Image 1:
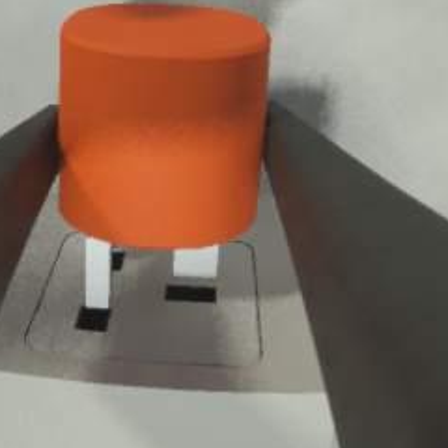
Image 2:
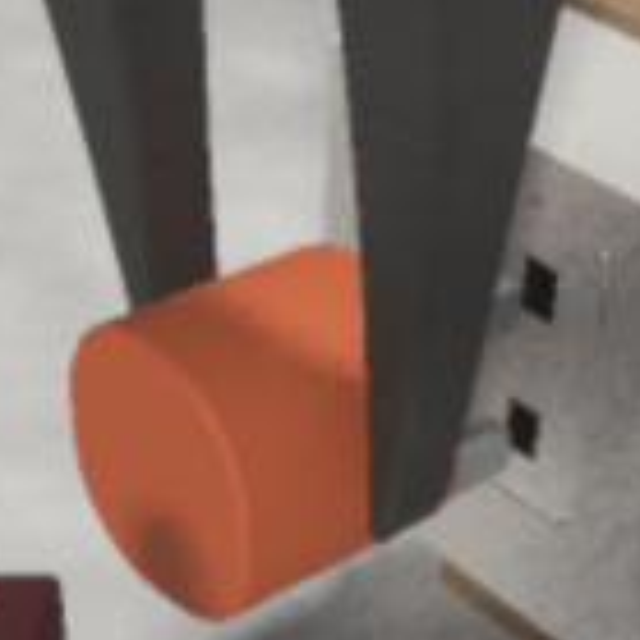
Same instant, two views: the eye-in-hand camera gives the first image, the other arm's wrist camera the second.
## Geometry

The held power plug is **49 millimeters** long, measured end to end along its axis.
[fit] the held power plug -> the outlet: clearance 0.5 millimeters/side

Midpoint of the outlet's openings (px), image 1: (151, 291)
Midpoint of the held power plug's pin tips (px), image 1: (154, 272)
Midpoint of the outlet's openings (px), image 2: (480, 330)
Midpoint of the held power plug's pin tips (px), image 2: (455, 343)
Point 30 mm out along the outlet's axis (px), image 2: (307, 409)
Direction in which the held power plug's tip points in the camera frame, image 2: [0.75, -0.38, 0.54]
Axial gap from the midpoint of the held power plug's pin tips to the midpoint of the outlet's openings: 0.0040 m
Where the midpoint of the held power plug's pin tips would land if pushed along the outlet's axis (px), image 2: (477, 333)
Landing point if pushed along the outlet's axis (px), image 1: (154, 289)
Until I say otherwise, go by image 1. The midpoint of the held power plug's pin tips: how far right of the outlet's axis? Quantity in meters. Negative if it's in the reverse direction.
0.0005
